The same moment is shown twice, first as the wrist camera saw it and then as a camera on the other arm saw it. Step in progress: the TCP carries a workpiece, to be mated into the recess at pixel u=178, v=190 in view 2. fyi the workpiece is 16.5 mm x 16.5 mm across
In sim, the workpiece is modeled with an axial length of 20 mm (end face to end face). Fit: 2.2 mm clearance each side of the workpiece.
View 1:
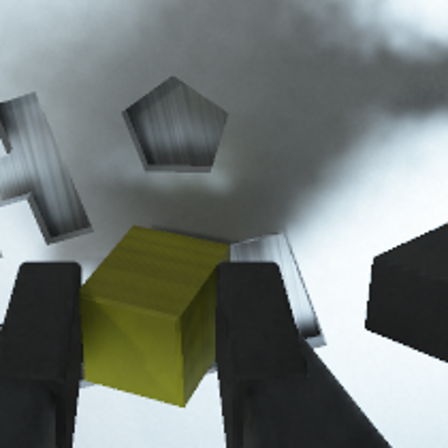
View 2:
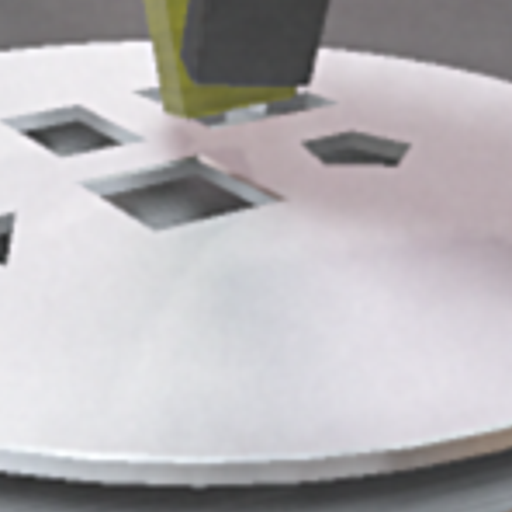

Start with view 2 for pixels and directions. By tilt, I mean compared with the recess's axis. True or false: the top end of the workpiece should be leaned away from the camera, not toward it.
False
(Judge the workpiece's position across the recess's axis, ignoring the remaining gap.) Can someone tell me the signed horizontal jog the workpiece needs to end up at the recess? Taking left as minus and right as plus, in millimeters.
-7 mm
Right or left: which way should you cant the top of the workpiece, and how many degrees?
Right, 11 degrees
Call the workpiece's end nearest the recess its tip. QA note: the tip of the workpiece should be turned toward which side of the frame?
Left
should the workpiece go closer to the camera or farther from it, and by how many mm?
closer to the camera, 11 mm
